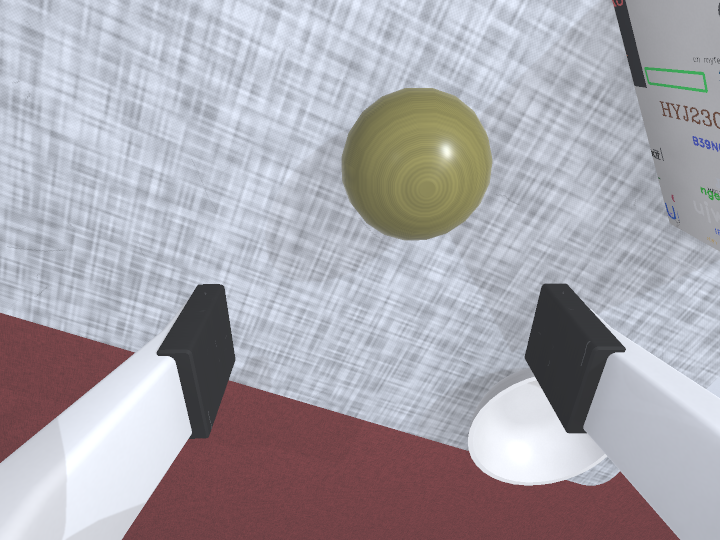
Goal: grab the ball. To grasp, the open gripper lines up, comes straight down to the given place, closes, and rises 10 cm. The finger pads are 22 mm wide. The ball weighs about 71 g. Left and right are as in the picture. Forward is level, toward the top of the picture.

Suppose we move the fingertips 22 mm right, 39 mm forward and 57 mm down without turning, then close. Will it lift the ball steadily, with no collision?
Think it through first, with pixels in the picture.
Open fingertips: (319, 132) and (554, 134)
Their height above the table: 54 mm
Way in: clear.
The fingers overlap it by 5 mm from their tips.
They meet a corner or a slope.
That's too steep for friction to hold.
Answer: No.

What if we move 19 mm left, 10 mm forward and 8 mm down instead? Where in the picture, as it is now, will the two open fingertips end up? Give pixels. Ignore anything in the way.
(162, 277) and (461, 276)

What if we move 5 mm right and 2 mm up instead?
(246, 328) and (552, 326)

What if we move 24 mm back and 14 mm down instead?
(250, 360) and (502, 358)

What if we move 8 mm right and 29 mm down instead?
(276, 273) and (523, 272)

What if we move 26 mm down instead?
(249, 278) and (502, 277)

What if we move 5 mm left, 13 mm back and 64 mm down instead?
(258, 260) and (455, 260)

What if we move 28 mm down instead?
(250, 275) and (500, 274)
